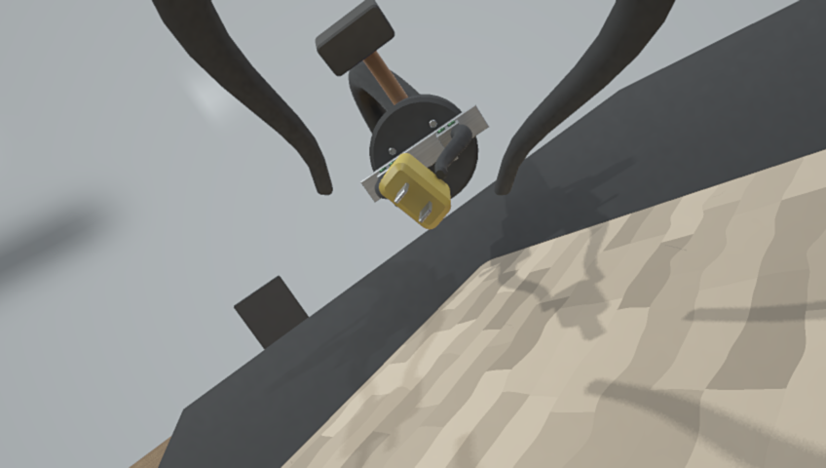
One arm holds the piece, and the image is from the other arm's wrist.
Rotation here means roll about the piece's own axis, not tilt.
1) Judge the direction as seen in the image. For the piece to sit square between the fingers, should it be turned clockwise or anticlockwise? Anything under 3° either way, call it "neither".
clockwise
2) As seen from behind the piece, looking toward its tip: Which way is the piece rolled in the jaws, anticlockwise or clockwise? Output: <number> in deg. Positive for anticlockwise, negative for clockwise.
-16.7
